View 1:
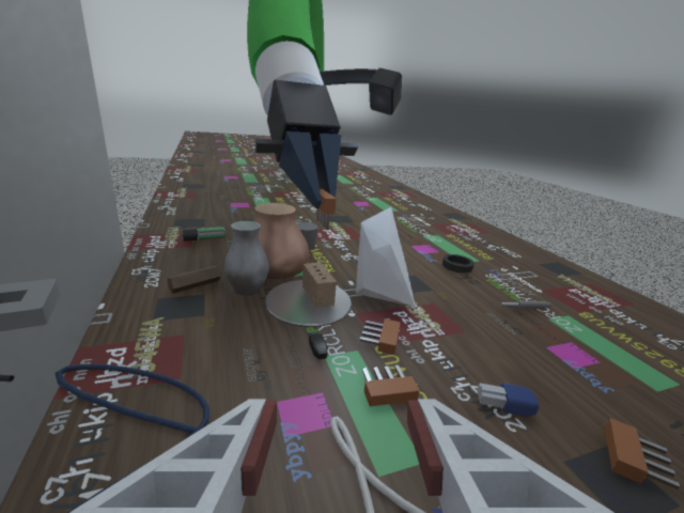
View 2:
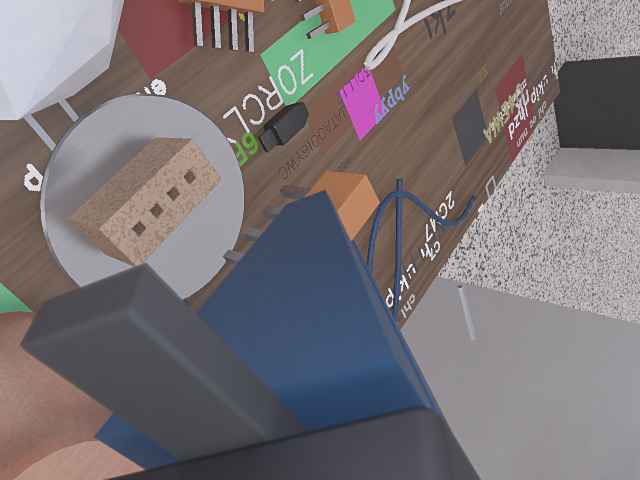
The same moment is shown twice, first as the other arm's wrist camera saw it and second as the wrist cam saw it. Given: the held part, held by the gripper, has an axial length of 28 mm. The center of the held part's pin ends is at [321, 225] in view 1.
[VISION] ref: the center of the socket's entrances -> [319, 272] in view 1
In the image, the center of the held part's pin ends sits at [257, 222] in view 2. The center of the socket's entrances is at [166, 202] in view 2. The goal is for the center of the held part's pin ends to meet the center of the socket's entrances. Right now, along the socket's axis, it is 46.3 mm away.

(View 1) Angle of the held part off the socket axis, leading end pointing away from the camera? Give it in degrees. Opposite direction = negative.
0
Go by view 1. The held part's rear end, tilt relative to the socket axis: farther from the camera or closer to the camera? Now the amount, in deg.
0 degrees
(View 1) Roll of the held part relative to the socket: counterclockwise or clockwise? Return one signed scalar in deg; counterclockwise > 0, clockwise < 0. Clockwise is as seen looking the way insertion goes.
0
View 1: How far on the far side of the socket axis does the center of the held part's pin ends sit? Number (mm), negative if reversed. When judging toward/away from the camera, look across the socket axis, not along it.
-0.1
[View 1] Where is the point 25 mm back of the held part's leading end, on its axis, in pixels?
[323, 197]
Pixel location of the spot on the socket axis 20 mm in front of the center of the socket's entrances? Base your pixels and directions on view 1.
[320, 252]
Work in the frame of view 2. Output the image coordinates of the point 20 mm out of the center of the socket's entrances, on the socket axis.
[200, 209]
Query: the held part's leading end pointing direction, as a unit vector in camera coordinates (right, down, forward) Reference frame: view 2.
[-0.71, -0.16, 0.69]
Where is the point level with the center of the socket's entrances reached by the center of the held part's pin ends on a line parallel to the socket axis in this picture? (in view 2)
[167, 203]
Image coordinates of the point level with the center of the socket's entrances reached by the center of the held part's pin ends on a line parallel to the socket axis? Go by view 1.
[318, 272]
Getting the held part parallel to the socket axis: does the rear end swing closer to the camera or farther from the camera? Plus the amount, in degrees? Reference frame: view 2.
0 degrees
